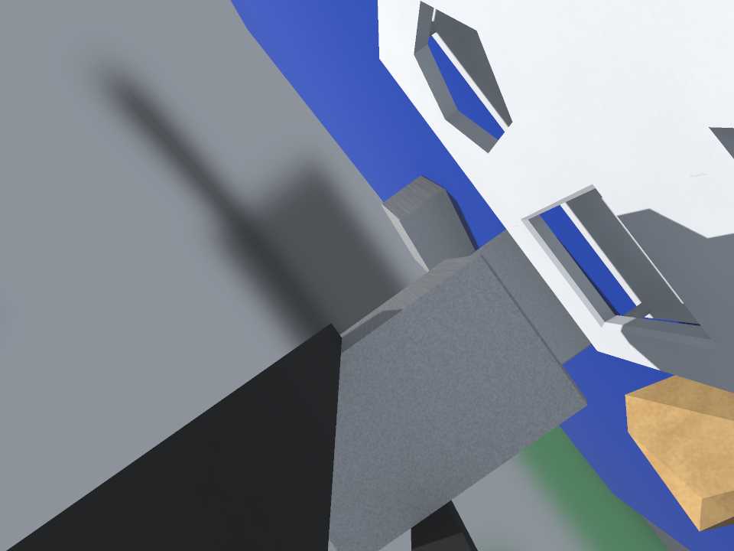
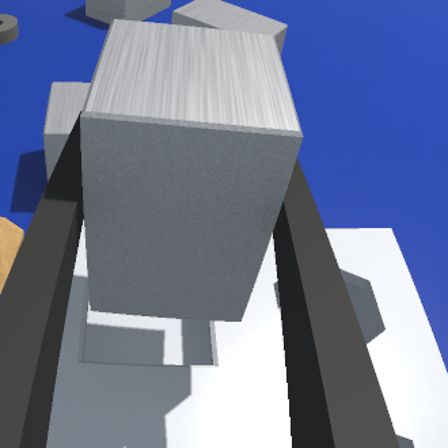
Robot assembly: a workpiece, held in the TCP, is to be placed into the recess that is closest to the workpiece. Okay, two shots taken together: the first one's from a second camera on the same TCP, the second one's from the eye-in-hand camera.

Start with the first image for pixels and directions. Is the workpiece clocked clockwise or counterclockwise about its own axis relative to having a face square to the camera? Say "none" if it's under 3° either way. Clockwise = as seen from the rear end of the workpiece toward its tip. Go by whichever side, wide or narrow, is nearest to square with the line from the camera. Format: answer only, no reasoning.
clockwise

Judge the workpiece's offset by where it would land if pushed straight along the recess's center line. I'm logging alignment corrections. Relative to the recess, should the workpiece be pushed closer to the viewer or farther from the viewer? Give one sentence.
It should be pushed farther from the viewer.

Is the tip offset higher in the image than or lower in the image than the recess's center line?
higher

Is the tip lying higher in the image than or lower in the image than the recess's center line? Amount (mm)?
4.9 mm higher

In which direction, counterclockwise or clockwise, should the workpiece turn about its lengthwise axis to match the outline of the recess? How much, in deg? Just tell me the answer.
3° counterclockwise
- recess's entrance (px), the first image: x=597, y=270
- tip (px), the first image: x=504, y=316
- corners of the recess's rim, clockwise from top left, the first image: x=524, y=222, x=592, y=190, x=710, y=344, x=601, y=324
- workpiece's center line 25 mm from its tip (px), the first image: x=440, y=361
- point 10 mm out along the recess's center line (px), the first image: x=571, y=288
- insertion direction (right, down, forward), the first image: [0.81, -0.58, -0.02]
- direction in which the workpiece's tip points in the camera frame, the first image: [0.81, -0.58, -0.02]
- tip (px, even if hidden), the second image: x=168, y=261
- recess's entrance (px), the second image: x=148, y=308
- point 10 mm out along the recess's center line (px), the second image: x=149, y=294
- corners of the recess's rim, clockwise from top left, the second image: x=91, y=257, x=205, y=262, x=213, y=363, x=82, y=358
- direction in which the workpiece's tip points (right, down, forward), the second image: [-0.12, 0.80, 0.59]
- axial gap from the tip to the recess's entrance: 32.6 mm
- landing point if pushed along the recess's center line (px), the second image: x=162, y=310
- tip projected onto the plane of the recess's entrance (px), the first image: x=589, y=256
